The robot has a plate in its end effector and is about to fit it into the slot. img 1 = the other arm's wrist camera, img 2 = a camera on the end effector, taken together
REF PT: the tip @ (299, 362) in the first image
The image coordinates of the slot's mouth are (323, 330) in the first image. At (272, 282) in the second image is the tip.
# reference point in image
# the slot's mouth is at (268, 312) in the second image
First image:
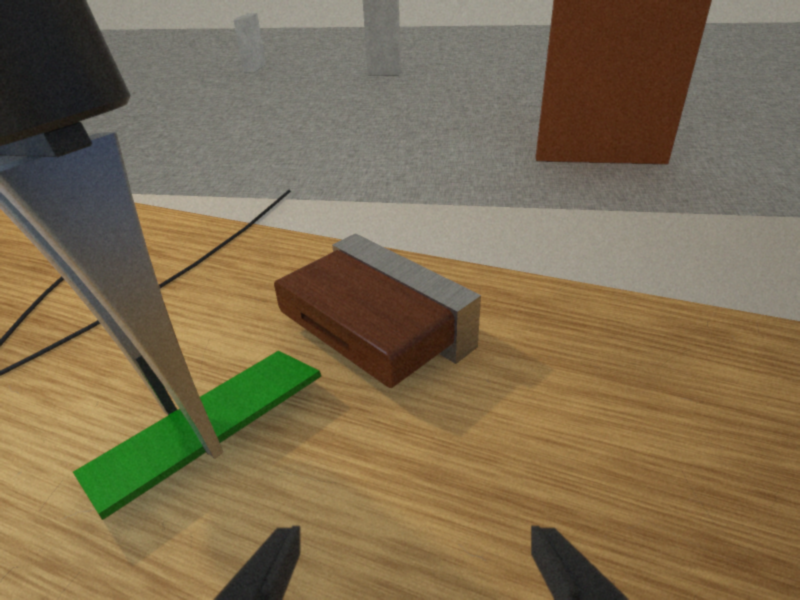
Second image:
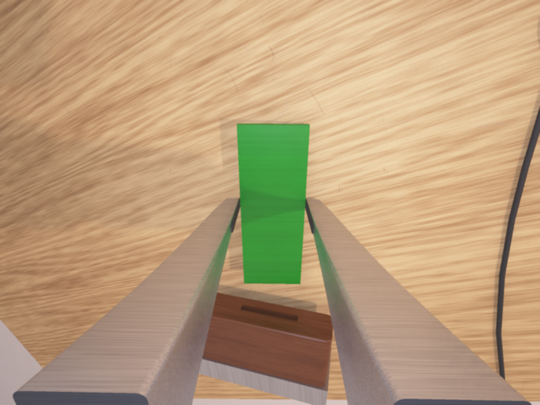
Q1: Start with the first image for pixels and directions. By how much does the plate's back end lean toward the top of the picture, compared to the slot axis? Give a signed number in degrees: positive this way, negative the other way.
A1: 0
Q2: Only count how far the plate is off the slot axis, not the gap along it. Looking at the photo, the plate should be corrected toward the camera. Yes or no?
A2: Yes
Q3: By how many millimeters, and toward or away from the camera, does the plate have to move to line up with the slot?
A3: 6.1 mm toward the camera.
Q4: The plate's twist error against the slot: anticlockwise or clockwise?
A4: The twist error is anticlockwise.
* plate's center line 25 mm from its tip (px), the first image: (253, 391)
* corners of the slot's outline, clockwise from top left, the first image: (300, 311), (348, 344), (349, 351), (301, 318)
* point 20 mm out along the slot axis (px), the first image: (289, 351)
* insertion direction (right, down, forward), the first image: [0.71, -0.44, 0.56]
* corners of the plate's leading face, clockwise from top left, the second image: (244, 280), (300, 280), (300, 284), (243, 283)
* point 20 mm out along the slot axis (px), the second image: (269, 287)
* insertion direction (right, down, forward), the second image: [0.00, 0.90, 0.43]
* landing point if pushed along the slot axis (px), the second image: (272, 301)
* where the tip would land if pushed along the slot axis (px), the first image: (326, 345)
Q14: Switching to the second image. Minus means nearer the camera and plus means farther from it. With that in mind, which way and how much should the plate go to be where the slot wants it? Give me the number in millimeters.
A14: -8.9 mm
